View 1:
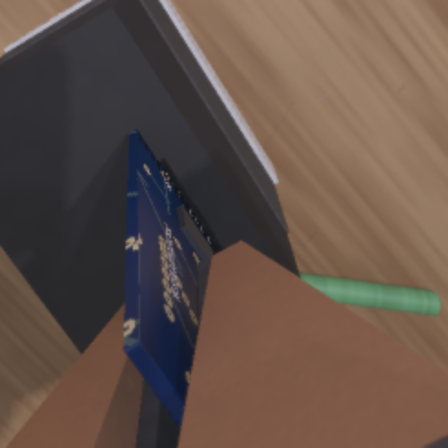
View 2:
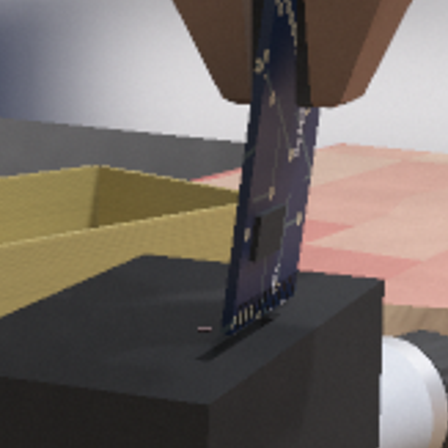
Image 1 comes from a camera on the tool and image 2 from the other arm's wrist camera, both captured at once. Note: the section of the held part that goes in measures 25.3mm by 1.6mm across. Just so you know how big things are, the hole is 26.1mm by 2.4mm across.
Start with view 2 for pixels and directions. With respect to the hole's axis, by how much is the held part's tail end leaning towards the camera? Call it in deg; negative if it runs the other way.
2
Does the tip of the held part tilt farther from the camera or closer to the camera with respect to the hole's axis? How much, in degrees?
2 degrees farther
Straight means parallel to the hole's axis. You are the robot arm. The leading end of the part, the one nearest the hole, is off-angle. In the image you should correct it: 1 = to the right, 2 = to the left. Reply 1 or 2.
1
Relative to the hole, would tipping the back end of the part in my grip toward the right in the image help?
No
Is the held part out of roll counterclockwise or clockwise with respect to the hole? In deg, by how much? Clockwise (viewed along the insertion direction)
0 degrees
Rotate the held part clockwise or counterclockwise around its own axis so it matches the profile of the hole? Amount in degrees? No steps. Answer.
0 degrees
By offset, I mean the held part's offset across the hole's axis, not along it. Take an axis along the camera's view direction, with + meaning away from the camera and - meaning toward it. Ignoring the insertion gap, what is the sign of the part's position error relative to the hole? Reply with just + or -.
+
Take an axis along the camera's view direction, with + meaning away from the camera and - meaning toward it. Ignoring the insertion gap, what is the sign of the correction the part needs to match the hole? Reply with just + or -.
-
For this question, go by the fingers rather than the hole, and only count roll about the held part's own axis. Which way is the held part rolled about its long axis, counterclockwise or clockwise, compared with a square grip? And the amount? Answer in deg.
0 degrees
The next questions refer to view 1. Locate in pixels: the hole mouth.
(194, 219)
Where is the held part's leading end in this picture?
(169, 185)
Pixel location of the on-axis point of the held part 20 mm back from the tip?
(178, 244)
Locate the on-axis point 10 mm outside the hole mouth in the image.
(194, 252)
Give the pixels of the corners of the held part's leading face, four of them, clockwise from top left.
(129, 132), (136, 128), (208, 236), (201, 240)
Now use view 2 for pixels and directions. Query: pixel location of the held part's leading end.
(259, 314)
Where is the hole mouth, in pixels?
(235, 335)
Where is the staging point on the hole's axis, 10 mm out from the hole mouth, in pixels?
(237, 264)
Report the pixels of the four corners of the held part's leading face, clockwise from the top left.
(220, 333), (284, 294), (294, 296), (230, 336)
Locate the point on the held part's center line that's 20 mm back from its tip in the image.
(277, 179)
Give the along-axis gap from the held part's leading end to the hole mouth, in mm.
1.0
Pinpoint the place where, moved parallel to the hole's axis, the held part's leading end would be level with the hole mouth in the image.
(258, 320)
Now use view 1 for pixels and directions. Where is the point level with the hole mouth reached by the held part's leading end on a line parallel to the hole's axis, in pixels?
(169, 183)
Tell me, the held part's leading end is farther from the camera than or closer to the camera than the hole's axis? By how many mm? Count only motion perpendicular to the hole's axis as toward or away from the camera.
7.4 mm closer
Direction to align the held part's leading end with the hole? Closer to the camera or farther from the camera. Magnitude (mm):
7.4 mm farther
